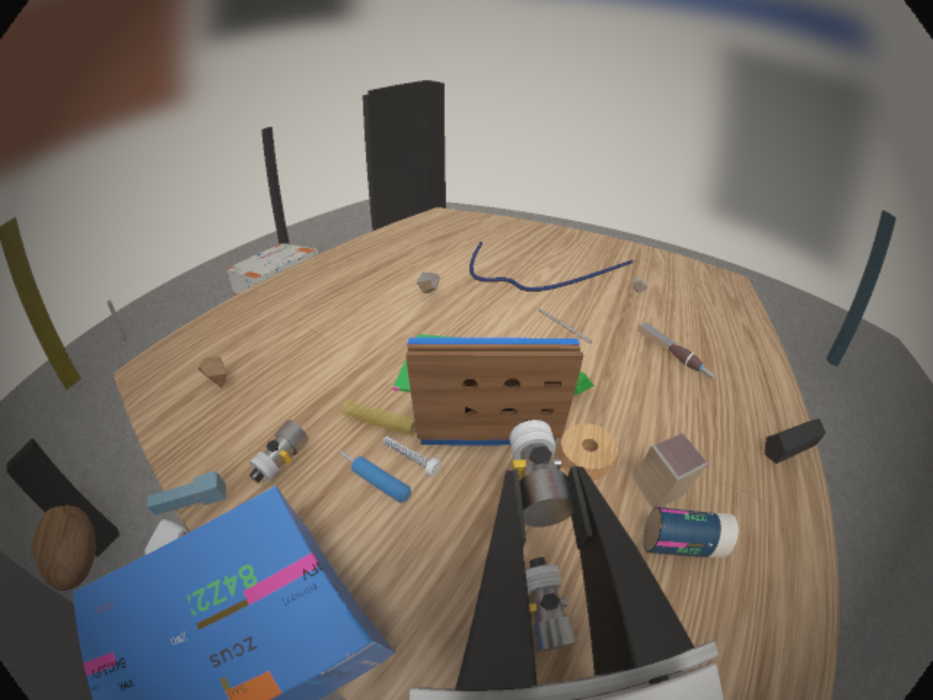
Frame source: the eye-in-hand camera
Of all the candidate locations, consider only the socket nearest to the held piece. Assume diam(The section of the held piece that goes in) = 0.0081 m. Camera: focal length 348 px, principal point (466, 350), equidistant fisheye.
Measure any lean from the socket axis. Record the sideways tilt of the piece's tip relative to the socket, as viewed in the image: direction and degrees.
Left, 3°

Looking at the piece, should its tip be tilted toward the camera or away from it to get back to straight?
toward

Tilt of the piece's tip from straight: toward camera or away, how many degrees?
Away, 3°

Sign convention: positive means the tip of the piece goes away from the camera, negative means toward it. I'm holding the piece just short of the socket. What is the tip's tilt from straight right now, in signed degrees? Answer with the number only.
3

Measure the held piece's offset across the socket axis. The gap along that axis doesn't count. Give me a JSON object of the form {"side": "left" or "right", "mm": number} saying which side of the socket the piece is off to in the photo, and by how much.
{"side": "right", "mm": 5}

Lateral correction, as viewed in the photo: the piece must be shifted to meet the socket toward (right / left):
Left

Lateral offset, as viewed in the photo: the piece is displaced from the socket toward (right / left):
Right
